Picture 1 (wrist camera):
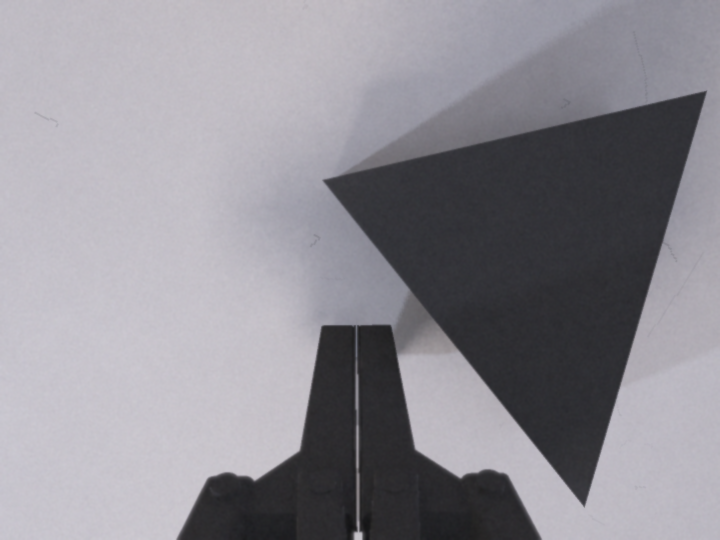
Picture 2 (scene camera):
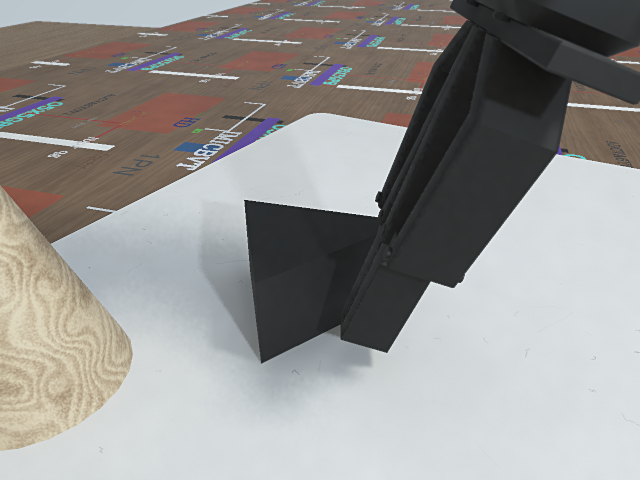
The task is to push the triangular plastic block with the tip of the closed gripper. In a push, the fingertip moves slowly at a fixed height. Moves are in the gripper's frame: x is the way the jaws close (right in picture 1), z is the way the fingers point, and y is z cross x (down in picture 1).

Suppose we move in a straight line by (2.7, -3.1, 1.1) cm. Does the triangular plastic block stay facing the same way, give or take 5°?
No.
